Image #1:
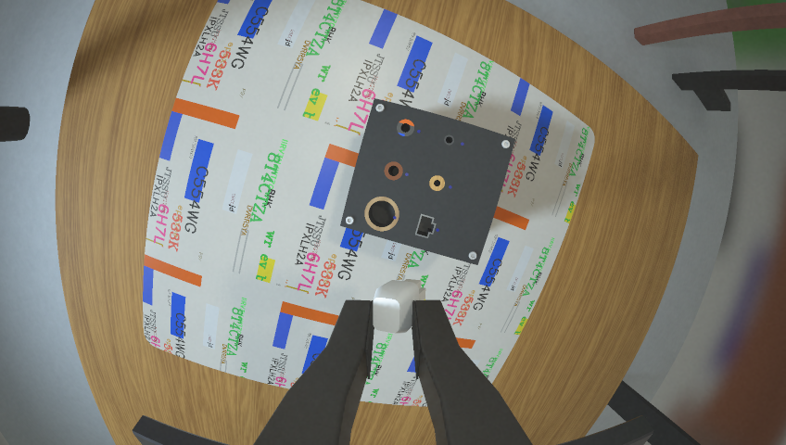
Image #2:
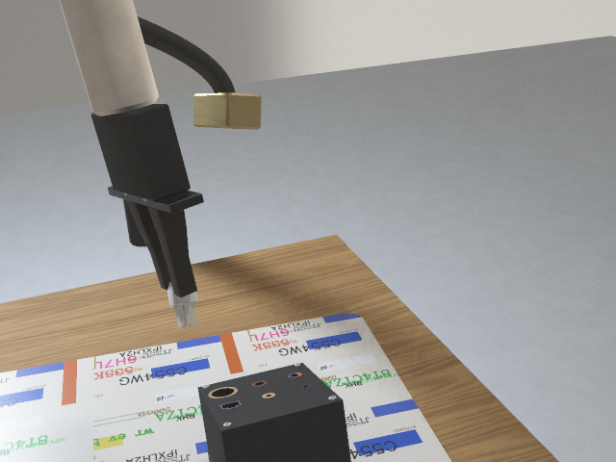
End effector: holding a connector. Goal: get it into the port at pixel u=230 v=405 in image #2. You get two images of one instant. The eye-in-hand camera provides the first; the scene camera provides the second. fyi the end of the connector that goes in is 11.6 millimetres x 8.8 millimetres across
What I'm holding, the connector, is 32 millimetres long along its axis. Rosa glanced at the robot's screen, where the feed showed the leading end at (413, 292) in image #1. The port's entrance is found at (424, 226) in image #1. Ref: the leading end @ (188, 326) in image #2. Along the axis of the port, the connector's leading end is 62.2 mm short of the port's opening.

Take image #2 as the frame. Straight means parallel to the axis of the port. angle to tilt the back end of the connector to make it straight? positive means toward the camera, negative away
+17°

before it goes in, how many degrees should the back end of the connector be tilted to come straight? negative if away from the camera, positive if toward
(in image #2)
+17°

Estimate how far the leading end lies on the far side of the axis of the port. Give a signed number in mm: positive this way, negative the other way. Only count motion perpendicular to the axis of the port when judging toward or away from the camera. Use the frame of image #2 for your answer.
-3

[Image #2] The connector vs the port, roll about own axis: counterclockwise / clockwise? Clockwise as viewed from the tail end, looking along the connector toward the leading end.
Counterclockwise
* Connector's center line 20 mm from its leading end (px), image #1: (398, 305)
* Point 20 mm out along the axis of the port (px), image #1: (425, 231)
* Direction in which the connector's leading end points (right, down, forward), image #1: [0.36, -0.04, 0.93]
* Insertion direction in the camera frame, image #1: [0.09, -0.15, 0.99]
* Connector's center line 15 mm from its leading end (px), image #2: (184, 304)
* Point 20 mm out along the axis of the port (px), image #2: (226, 378)
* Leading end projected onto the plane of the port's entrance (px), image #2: (202, 412)
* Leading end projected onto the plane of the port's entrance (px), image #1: (415, 256)
